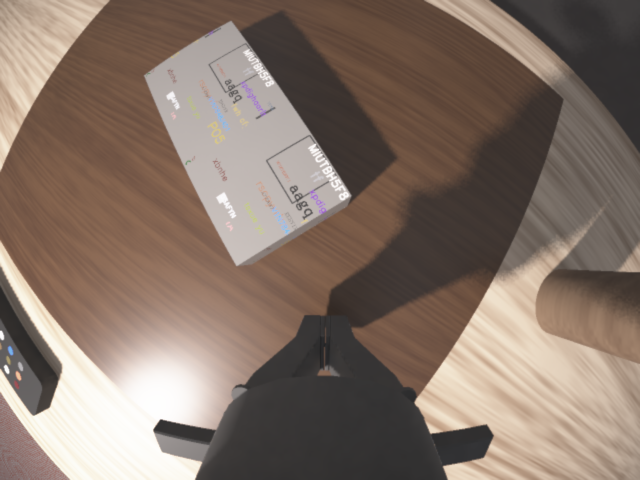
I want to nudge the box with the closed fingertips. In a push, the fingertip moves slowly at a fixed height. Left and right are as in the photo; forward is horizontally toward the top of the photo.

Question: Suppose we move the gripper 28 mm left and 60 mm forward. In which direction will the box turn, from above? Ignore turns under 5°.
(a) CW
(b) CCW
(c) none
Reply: c
